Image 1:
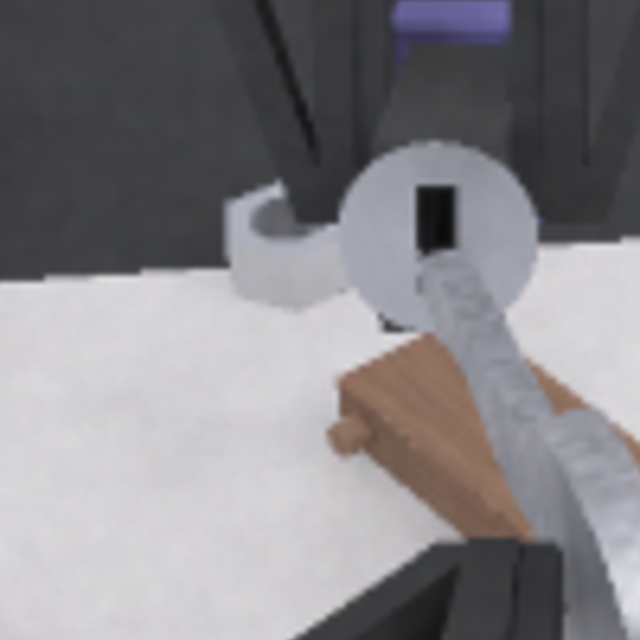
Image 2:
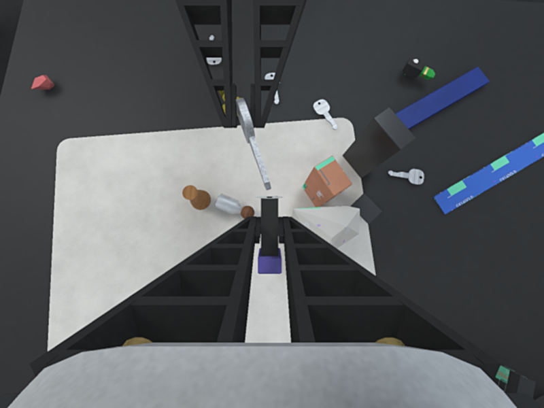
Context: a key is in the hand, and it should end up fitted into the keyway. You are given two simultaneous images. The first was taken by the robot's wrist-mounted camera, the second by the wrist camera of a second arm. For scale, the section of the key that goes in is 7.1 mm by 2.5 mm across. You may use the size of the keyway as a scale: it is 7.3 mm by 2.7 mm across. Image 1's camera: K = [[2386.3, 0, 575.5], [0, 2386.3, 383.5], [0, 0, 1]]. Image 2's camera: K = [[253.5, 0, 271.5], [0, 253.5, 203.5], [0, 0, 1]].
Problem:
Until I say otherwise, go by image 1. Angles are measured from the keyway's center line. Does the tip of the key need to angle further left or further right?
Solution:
Further right
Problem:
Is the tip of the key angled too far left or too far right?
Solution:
Too far left
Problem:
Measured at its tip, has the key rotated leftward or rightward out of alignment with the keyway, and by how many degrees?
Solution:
Leftward, 21°
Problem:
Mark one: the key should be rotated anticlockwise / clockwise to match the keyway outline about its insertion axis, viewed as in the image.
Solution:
clockwise
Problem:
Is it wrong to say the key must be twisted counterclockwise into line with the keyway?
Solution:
Yes
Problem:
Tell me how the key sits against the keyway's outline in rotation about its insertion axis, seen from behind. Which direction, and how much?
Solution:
Counterclockwise, 7 degrees
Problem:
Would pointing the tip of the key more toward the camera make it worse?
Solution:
Yes
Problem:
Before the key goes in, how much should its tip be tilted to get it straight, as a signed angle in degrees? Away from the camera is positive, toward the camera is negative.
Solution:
+7°
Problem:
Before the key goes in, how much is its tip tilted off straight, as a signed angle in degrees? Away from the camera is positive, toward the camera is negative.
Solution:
-7°
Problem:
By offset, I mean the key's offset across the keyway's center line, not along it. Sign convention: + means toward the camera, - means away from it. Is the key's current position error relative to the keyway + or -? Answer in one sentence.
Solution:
The error is -.
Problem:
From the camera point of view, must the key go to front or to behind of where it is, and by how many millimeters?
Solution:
To front, 1 mm
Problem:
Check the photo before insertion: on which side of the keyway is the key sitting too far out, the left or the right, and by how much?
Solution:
The right, 1 mm
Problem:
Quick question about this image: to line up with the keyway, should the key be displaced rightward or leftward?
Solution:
It should be displaced leftward.
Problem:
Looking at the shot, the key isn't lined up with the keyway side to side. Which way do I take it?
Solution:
Left
